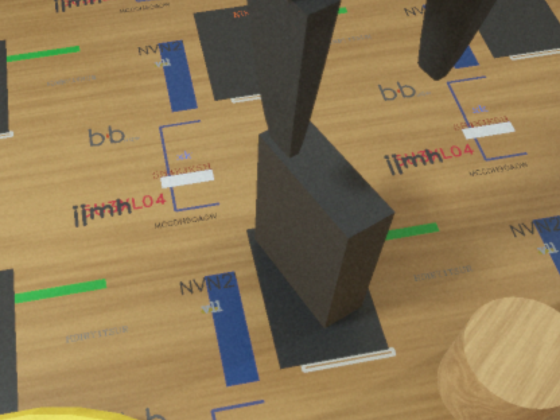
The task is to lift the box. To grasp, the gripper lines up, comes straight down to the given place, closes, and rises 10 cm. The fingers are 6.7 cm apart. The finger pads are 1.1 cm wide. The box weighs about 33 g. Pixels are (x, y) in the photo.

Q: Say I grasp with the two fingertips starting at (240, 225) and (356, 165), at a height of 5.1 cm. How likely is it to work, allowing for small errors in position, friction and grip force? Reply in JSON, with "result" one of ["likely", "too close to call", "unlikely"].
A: {"result": "likely"}
